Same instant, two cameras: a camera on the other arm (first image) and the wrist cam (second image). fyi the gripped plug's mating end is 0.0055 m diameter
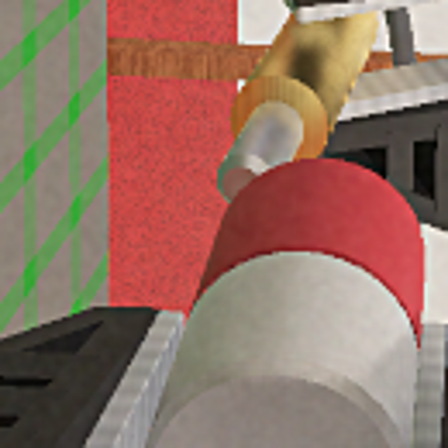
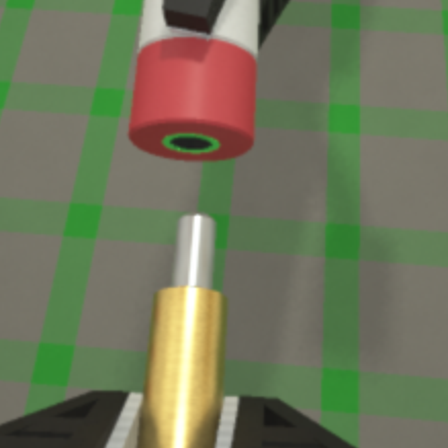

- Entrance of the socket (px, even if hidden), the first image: (320, 254)
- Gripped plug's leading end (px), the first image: (242, 187)
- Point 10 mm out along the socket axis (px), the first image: (334, 185)
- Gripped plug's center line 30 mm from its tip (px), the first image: (328, 37)
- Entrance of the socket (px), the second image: (191, 143)
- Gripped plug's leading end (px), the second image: (197, 217)
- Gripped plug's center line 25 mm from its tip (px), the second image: (181, 419)
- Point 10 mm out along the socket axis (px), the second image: (185, 217)
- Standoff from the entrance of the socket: 0.0081 m
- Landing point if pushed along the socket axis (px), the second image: (201, 161)
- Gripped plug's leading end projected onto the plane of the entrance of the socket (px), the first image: (224, 243)
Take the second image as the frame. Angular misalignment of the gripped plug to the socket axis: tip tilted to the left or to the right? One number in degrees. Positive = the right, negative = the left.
0.6
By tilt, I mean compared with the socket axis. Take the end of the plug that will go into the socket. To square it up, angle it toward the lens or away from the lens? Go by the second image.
Toward the lens
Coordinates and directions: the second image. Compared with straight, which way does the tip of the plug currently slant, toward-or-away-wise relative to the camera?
Away from the camera
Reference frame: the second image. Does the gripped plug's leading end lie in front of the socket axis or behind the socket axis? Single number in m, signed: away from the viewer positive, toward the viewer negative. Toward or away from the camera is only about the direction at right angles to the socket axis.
0.0078
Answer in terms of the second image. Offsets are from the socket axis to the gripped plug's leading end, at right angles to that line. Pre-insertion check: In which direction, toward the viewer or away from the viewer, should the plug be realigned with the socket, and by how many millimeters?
Toward the viewer, 7.8 mm
